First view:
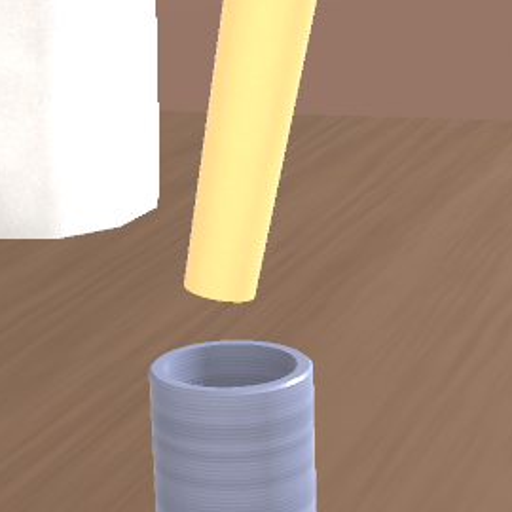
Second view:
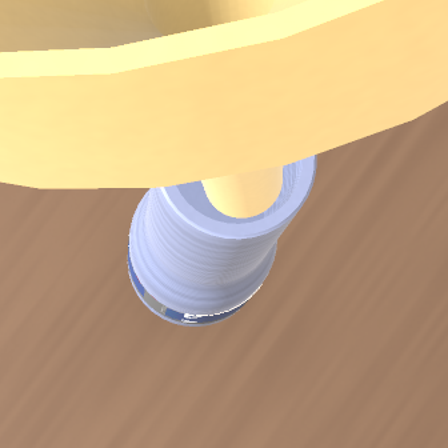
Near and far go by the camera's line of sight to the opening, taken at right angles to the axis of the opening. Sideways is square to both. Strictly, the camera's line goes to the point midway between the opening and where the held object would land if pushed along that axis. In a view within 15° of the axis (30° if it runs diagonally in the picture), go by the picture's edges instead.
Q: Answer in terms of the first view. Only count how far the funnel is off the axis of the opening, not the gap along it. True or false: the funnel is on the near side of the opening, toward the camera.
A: False
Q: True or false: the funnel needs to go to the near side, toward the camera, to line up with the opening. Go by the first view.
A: True
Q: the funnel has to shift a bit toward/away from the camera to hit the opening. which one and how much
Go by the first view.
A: toward, 6 mm
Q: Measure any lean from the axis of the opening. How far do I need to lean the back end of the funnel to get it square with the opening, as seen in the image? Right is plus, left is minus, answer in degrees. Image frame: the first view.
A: -12°
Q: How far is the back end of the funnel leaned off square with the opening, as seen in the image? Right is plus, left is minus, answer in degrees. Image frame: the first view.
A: 12°
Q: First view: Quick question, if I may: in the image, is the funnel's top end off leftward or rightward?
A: It is off 12° rightward.
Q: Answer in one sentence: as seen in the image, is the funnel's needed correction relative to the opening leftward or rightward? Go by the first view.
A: Its needed correction is rightward.
